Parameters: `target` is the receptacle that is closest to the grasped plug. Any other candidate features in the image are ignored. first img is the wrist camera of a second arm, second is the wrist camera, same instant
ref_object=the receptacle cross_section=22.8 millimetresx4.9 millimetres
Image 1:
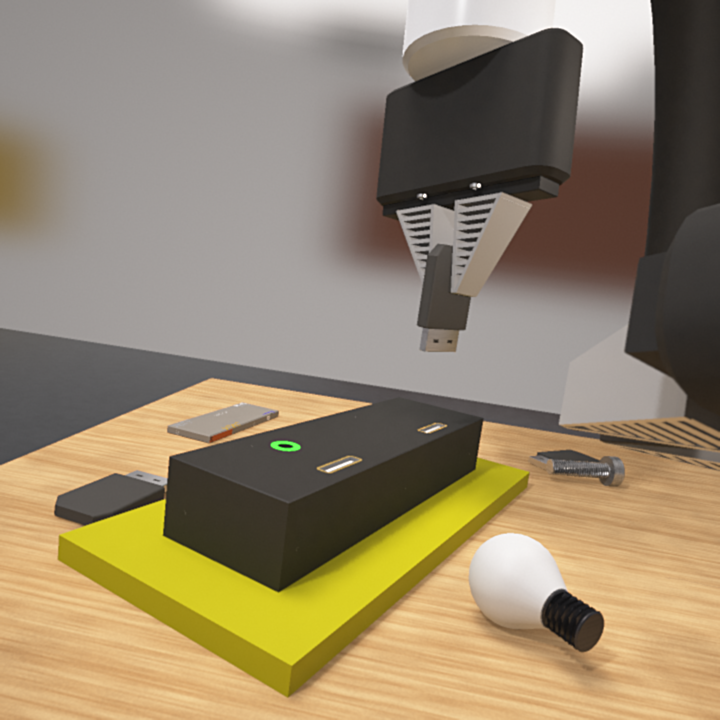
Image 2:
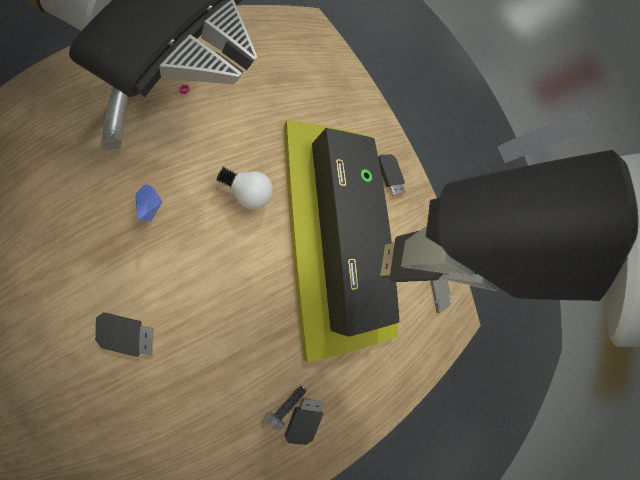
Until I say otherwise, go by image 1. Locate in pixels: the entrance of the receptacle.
[432, 427]
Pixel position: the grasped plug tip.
[437, 351]
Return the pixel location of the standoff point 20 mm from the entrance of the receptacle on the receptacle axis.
[438, 390]
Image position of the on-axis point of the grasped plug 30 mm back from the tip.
[447, 290]
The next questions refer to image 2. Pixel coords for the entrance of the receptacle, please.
[353, 274]
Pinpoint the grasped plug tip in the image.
[385, 260]
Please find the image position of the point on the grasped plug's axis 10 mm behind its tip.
[394, 259]
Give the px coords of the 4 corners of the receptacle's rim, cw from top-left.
[349, 260], [354, 259], [357, 287], [352, 288]
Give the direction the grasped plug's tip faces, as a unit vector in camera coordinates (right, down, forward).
[-0.42, 0.16, 0.89]
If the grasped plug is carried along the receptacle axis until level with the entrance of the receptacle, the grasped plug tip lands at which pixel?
[352, 265]
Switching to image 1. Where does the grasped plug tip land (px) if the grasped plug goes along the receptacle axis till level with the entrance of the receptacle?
[426, 430]
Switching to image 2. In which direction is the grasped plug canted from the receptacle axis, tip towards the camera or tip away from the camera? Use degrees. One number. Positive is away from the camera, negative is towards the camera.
1
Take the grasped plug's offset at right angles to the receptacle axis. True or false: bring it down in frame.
True
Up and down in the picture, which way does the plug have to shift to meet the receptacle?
Down
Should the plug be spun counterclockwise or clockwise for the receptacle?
Counterclockwise
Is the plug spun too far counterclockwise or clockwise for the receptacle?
Clockwise
